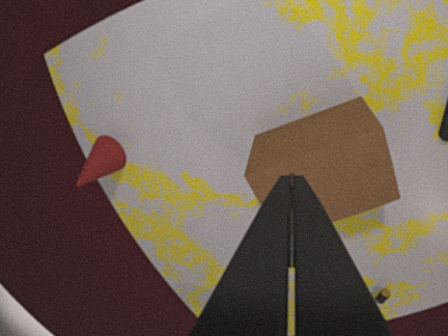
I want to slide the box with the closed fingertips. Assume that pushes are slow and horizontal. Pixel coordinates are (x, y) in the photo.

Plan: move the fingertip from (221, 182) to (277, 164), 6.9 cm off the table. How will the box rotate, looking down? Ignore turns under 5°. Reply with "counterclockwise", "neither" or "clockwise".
clockwise
